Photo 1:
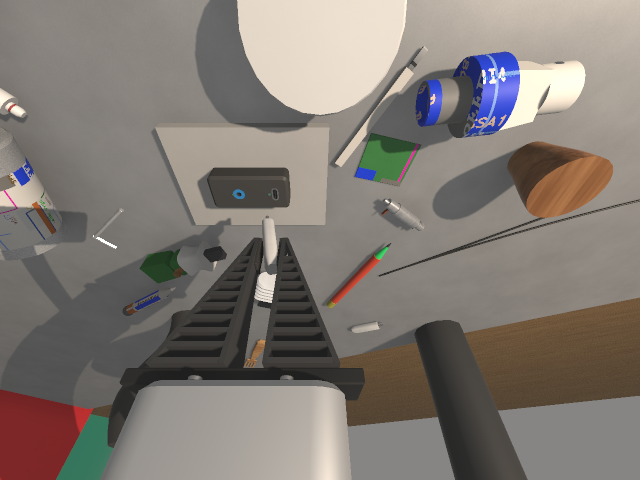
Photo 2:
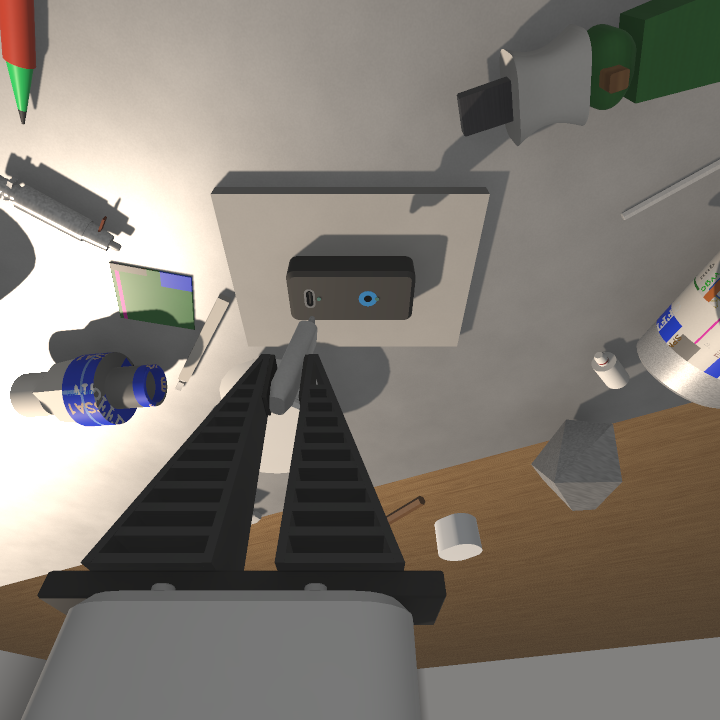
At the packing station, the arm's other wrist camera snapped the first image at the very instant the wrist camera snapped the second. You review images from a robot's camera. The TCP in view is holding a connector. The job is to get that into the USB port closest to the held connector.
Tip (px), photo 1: (267, 219)
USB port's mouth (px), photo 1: (275, 194)
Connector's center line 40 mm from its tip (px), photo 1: (271, 260)
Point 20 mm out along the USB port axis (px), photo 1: (272, 210)
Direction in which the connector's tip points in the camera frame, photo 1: [-0.19, -0.68, 0.71]
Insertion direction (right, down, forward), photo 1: [0.00, -0.70, 0.72]
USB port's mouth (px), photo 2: (309, 298)
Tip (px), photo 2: (312, 323)
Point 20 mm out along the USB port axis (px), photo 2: (305, 325)
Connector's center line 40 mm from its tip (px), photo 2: (283, 391)
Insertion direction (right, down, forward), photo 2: [0.00, -0.70, 0.72]
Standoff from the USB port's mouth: 24.8 mm
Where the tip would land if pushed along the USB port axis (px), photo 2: (316, 289)
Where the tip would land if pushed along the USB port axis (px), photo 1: (271, 199)

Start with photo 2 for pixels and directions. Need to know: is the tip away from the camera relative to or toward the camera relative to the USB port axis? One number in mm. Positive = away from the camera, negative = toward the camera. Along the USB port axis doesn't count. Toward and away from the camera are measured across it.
-5.8

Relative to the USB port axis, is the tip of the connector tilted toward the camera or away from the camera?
Toward

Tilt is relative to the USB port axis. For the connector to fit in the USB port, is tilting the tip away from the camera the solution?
Yes

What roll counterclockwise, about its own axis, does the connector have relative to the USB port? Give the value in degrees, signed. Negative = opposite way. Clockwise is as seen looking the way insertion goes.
-7.1

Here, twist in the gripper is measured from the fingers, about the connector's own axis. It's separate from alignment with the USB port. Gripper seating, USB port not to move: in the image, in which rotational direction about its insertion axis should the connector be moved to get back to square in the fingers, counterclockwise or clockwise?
Counterclockwise

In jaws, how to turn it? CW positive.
-7.1°

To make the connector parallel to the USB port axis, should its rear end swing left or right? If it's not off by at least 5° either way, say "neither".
Right

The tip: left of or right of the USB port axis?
Right

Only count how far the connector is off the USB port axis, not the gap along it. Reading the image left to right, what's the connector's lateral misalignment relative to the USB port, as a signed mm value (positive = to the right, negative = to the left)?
+2.6 mm

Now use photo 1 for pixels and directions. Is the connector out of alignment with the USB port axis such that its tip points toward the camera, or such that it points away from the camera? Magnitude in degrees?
Away, 3.2°
